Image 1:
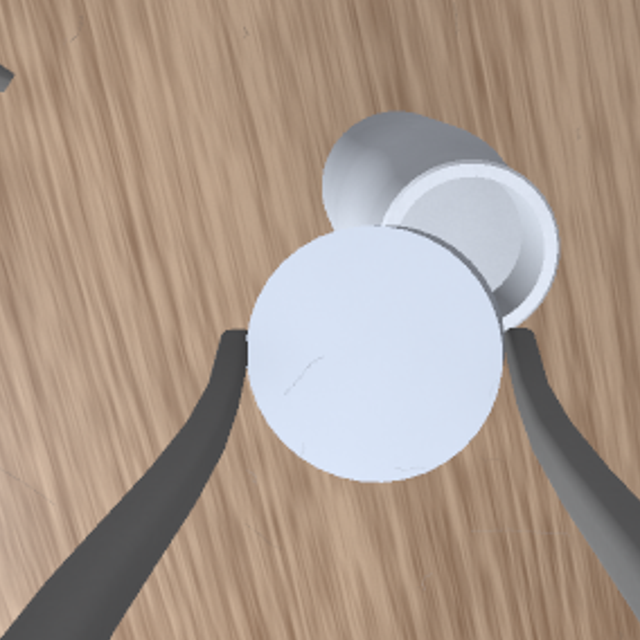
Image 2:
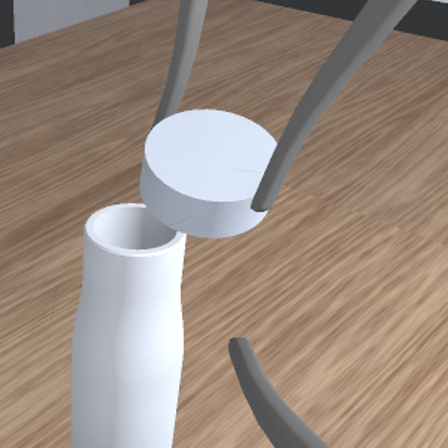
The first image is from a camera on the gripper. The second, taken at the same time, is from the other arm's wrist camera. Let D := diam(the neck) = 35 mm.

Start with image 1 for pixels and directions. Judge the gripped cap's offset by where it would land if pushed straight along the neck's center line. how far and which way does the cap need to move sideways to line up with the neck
17.9 mm right
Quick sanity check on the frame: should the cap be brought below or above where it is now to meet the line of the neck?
Above
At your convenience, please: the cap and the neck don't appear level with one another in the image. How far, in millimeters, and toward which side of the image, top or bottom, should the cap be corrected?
Toward the top, 12.8 mm
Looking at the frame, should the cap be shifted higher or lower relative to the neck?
Higher
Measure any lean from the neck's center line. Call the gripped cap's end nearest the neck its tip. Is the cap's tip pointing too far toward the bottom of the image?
Yes
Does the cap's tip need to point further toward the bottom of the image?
No
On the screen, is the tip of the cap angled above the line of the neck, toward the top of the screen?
No
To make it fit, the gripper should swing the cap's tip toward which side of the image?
Left
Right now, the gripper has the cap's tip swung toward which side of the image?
Right
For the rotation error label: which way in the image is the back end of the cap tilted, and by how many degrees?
Left, 14°
